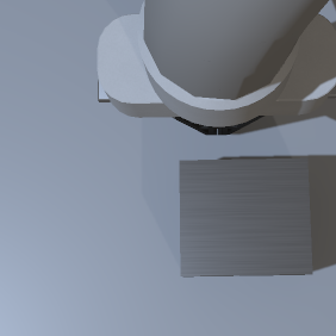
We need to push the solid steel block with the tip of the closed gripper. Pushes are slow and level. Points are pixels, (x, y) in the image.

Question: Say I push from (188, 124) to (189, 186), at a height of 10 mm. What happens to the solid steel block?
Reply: It slides, and turns counterclockwise by about 10° (seen from above).
